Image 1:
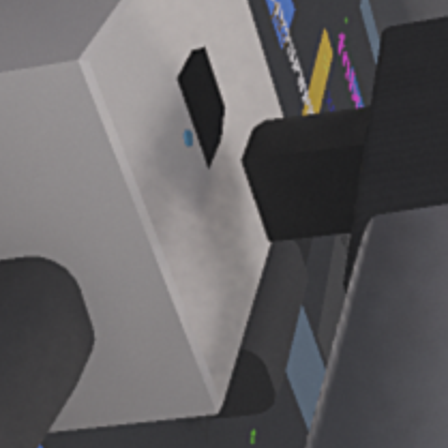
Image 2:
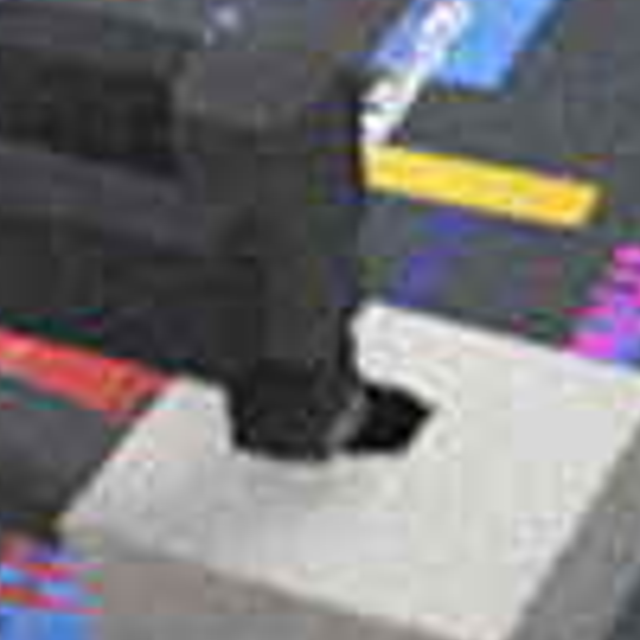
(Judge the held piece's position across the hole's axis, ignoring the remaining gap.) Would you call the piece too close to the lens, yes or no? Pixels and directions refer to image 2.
Yes
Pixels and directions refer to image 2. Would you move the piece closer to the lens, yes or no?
No
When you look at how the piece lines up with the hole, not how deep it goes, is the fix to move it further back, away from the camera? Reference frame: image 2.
Yes
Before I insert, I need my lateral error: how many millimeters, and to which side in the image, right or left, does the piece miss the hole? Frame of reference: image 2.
8 mm, left
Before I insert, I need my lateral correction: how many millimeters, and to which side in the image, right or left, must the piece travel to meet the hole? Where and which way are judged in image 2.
8 mm, right
